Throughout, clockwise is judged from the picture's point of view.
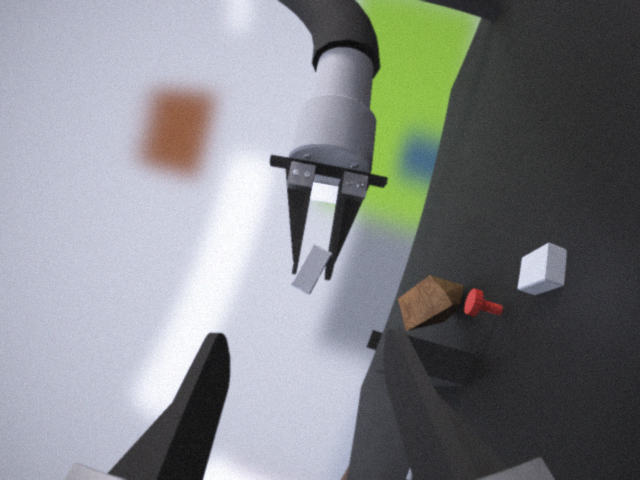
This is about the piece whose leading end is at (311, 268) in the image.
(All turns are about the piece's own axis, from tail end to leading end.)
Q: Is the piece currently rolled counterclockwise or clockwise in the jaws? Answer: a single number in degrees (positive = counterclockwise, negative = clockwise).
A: -19
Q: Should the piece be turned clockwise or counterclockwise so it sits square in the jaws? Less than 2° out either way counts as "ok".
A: counterclockwise
